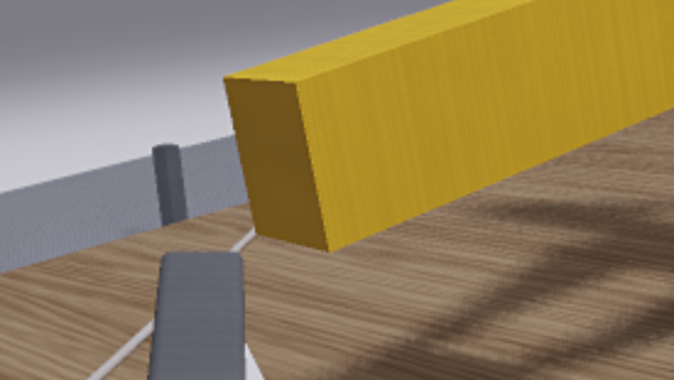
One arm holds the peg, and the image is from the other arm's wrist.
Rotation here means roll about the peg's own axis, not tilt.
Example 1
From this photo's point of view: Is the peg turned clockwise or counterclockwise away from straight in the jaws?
Counterclockwise
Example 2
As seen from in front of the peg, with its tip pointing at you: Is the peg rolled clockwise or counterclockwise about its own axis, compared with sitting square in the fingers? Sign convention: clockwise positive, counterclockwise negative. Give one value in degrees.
-7
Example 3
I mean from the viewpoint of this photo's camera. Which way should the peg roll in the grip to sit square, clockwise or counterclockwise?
Clockwise
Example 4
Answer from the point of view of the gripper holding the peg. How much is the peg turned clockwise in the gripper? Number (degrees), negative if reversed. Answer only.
7
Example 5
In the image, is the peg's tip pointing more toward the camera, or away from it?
Toward
